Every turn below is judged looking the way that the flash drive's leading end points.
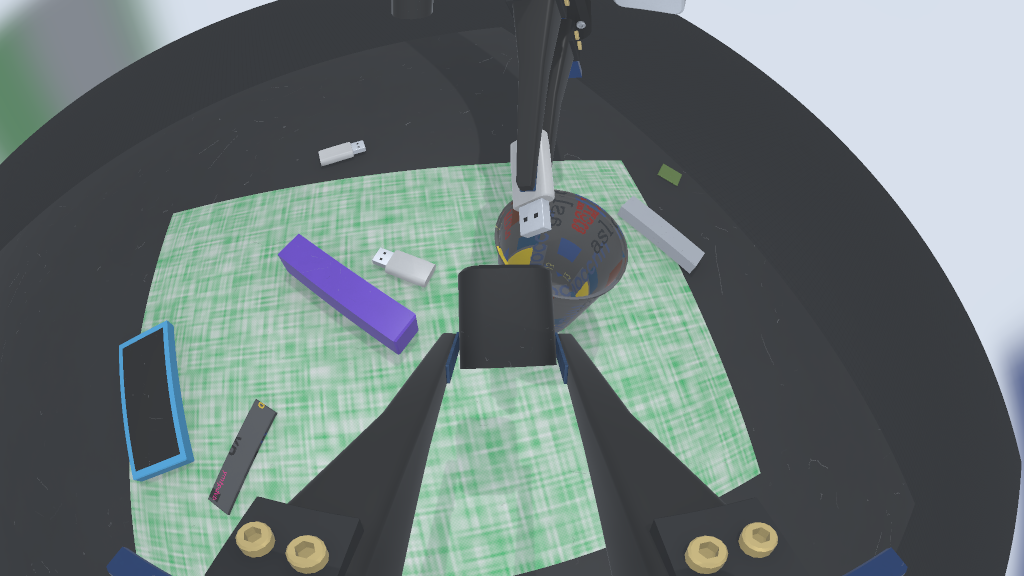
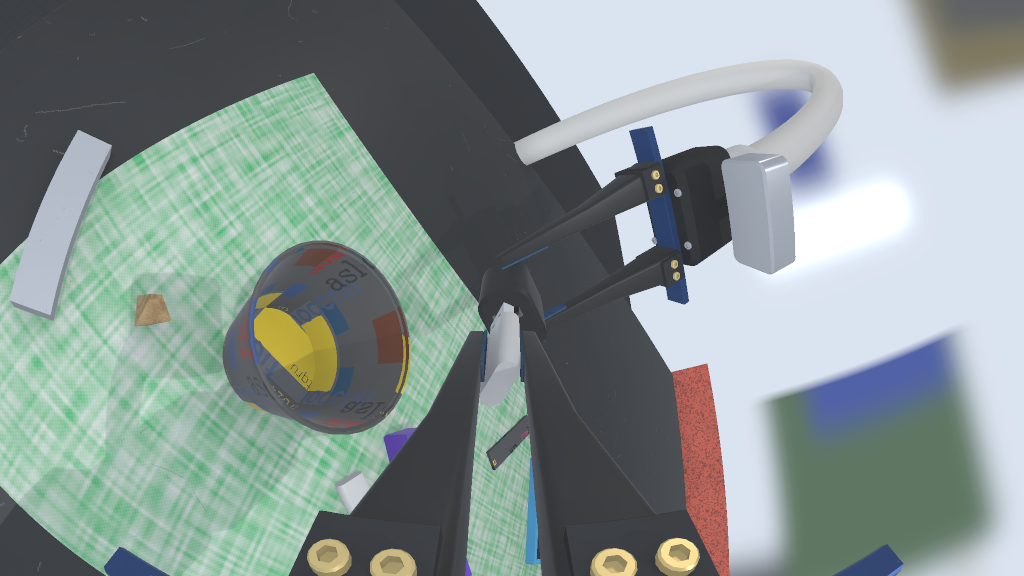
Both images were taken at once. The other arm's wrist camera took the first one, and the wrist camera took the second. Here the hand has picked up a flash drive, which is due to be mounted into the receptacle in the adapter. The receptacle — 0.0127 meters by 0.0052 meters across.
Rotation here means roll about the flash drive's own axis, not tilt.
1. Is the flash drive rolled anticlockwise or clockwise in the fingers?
clockwise
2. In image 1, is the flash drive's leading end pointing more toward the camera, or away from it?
toward
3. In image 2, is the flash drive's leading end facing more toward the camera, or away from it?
away
